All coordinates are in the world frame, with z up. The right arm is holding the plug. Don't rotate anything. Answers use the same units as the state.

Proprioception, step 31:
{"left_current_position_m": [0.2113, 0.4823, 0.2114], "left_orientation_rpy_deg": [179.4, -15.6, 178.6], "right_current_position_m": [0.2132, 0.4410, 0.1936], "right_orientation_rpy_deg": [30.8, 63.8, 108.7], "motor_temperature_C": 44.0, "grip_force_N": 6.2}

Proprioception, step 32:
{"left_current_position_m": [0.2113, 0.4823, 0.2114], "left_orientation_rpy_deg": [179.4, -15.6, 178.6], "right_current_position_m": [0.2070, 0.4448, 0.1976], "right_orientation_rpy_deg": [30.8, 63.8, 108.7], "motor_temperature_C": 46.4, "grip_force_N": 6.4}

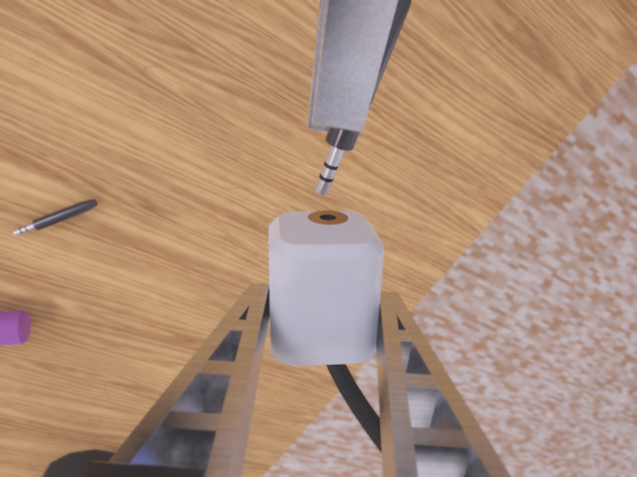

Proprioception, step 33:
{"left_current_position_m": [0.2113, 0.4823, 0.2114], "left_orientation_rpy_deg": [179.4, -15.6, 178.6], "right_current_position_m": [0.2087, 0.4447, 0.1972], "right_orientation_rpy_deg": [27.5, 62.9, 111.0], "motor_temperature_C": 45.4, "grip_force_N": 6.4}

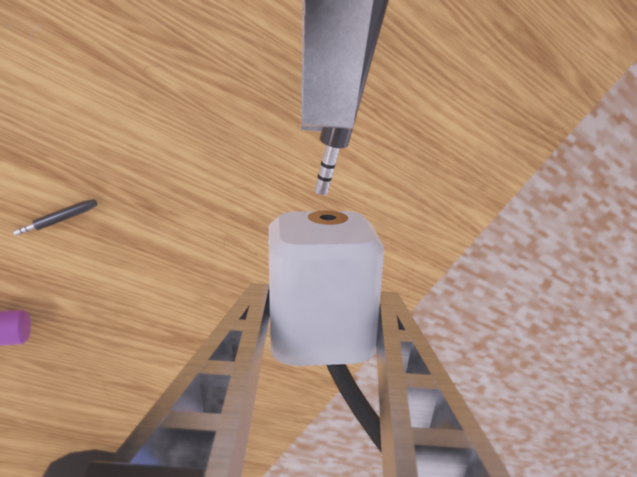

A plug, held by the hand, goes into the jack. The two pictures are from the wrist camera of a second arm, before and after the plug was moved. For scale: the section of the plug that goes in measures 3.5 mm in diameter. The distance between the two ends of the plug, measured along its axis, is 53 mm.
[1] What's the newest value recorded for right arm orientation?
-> [27.5, 62.9, 111.0]

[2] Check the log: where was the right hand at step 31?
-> [0.2132, 0.4410, 0.1936]

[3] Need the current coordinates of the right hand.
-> [0.2087, 0.4447, 0.1972]
